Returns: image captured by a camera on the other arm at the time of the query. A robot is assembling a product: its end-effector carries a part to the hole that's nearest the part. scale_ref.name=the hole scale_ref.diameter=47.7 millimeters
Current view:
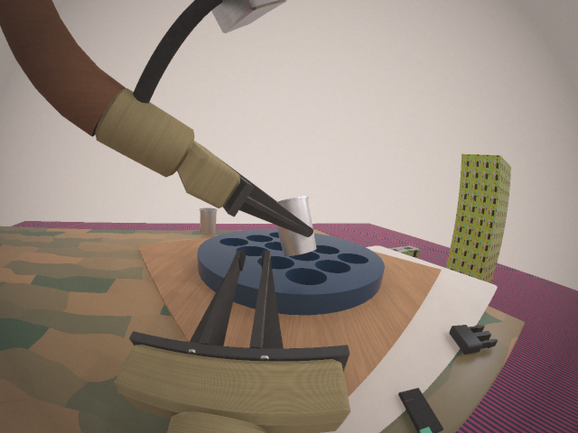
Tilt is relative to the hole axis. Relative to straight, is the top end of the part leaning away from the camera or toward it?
It leans 9 degrees away from the camera.
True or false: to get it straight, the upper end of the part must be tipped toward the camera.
True
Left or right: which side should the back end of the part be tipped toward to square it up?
Right
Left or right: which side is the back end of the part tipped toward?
Left
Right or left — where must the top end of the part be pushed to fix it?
It must be pushed to the right.
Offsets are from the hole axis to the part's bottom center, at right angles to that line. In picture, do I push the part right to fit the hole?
Yes
